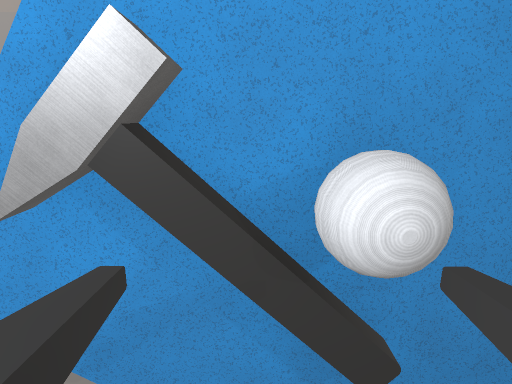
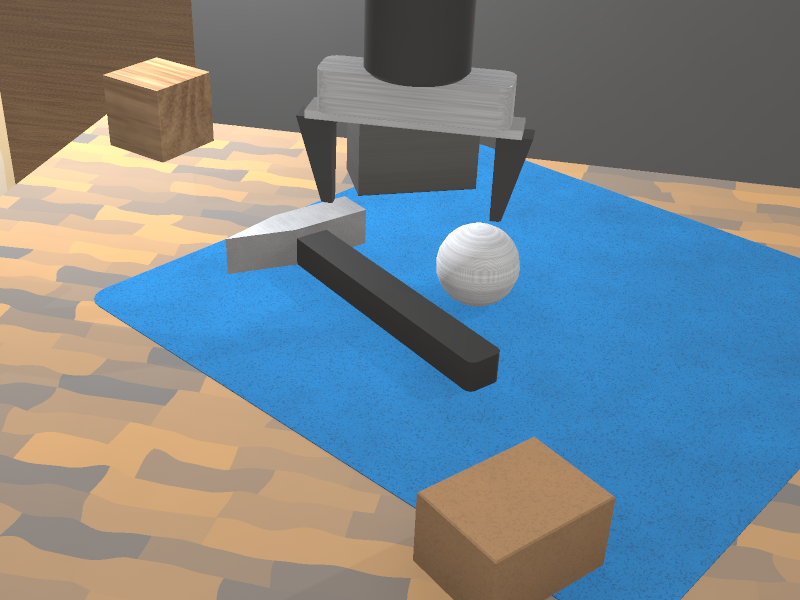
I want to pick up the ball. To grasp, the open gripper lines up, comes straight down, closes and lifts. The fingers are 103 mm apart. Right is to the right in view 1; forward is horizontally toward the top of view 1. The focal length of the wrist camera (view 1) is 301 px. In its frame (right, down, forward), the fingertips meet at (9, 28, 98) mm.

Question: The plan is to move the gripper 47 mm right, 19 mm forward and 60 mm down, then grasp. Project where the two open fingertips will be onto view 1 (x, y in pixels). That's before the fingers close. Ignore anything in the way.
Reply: (265, 181) and (468, 181)

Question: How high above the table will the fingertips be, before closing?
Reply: 7 mm

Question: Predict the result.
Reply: It's held firmly, and lifts cleanly.

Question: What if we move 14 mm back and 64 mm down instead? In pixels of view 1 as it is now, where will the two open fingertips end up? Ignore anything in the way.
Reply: (177, 239) and (366, 239)

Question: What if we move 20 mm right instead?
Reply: (187, 276) and (502, 276)

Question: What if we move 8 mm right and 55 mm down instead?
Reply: (186, 220) and (391, 221)

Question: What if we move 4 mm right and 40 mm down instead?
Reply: (170, 231) and (397, 232)

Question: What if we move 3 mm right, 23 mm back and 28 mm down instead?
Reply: (165, 290) and (402, 291)
